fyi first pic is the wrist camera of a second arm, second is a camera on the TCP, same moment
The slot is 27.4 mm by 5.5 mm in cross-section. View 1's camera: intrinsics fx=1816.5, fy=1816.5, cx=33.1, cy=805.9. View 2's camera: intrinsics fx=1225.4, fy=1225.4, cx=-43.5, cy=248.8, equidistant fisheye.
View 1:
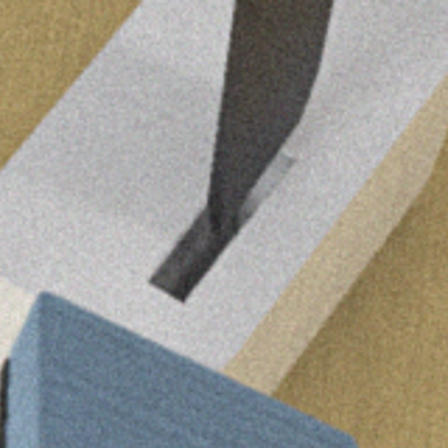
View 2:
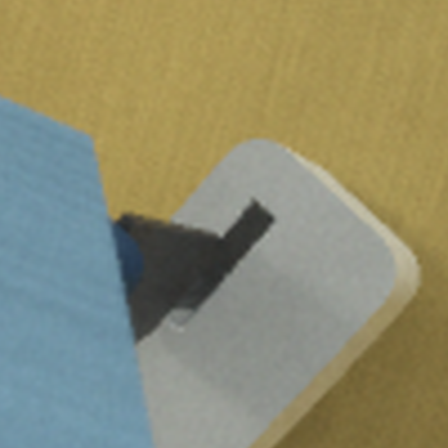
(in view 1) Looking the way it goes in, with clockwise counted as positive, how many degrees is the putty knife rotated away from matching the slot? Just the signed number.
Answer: -1.8

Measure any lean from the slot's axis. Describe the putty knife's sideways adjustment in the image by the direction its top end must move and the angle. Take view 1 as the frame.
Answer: Right, 2.8°

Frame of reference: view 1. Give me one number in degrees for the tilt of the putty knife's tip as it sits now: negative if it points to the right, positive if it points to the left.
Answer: -2.8°

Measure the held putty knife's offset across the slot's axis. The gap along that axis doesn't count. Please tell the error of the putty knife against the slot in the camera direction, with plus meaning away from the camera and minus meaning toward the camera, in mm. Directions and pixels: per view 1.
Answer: +6 mm

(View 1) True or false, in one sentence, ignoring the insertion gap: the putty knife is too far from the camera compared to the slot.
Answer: True, it is too far from the camera.

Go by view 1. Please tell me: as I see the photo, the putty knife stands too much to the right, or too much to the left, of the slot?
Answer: Too much to the right

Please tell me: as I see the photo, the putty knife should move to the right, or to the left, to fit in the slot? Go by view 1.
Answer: To the left
